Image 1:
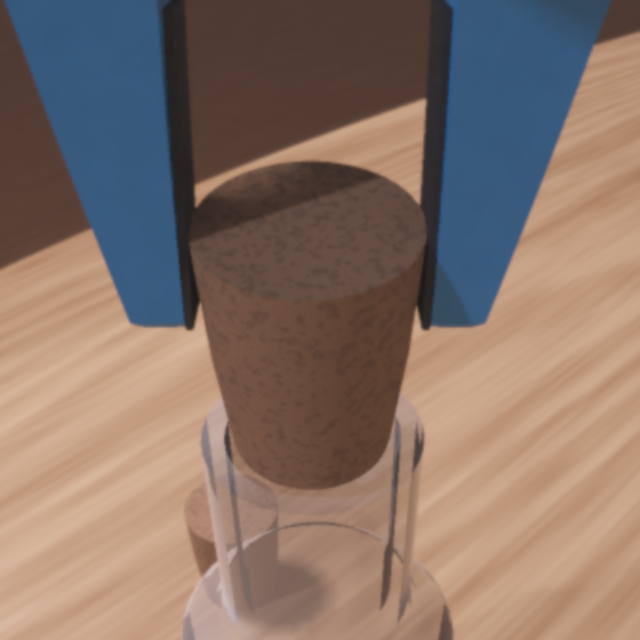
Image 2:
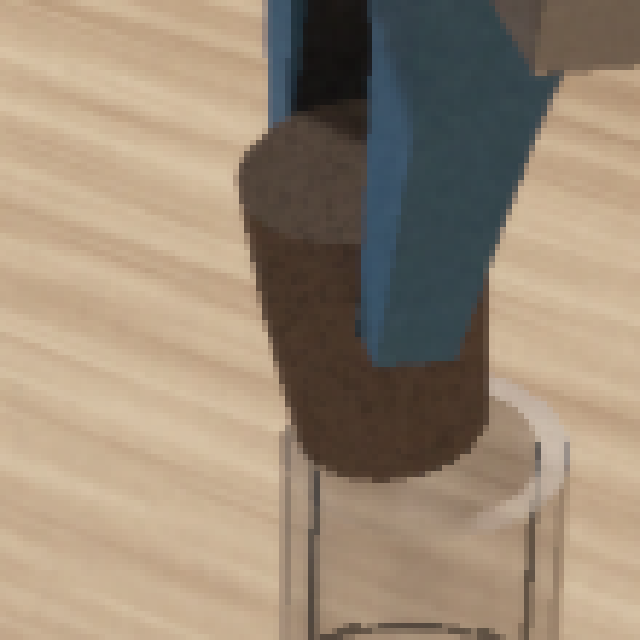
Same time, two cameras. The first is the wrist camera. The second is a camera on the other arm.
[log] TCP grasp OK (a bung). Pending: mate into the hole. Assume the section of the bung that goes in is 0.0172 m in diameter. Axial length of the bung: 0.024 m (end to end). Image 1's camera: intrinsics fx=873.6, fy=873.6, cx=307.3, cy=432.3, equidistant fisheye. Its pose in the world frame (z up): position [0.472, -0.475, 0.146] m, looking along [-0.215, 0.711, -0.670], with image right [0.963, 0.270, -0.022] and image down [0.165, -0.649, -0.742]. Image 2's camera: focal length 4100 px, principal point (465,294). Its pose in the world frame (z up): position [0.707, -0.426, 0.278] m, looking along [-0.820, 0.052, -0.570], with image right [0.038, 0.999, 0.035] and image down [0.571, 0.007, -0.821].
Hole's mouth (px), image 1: (312,432)
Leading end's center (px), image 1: (311,426)
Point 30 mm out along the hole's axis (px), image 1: (305,153)
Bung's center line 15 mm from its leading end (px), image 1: (309,307)
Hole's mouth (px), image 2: (426,448)
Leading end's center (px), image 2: (390,418)
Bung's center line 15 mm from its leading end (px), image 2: (371,262)
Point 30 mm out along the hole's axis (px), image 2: (438,120)
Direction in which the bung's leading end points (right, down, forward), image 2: [0.09, 0.79, 0.60]
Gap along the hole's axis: 3.4 mm
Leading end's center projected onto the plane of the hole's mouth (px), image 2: (389,454)
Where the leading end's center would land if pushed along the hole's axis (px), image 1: (312,453)
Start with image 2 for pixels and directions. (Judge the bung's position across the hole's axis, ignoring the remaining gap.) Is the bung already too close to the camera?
Yes
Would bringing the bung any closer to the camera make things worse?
Yes
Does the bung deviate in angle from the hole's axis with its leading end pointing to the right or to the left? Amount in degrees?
7° right
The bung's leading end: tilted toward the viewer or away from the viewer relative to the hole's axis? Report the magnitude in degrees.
3° away
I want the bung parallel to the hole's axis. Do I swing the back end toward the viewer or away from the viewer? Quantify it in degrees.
3° away
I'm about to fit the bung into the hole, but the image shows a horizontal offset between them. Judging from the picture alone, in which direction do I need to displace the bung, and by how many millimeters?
Right, 2.8 mm.
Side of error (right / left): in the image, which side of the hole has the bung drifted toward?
Left
